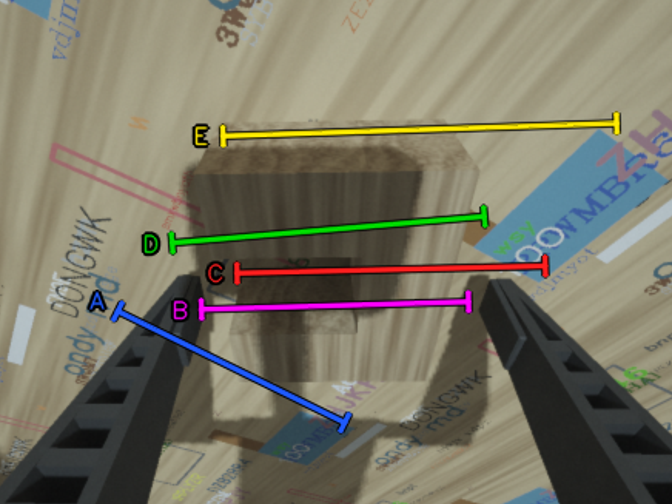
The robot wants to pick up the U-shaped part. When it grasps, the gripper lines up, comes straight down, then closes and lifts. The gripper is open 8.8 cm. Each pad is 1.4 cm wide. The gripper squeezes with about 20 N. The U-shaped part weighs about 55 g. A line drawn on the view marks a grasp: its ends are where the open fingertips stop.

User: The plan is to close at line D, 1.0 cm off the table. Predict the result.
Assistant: It's held firmly, and lifts cleanly.
